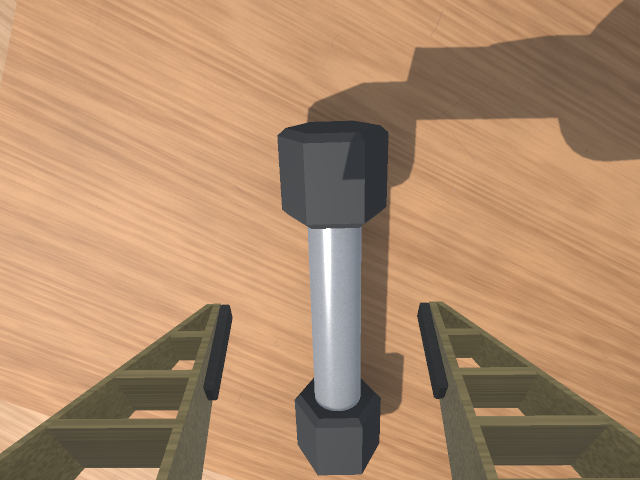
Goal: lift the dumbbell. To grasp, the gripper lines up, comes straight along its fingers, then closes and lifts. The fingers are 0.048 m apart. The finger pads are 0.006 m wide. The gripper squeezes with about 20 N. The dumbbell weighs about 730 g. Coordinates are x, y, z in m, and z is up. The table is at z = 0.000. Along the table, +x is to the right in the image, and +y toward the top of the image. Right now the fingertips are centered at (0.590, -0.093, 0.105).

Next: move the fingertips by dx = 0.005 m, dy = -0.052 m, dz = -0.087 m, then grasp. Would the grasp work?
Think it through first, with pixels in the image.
Open fingertips: (284, 308) and (382, 307)
Their height above the table: 0.018 m
Way in: clear.
The fingers overlap it by 0.015 m from their tips.
Width at the pads: 0.024 m
Once gripped, the pads press on it head-on.
Weight: about 730 g
Center of mass: (336, 312)
The pads can hold that.
Answer: Yes

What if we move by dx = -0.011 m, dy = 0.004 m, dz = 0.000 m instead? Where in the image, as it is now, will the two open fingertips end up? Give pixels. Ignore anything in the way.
(186, 297) and (375, 296)

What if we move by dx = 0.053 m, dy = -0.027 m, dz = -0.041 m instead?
(402, 314) and (533, 313)
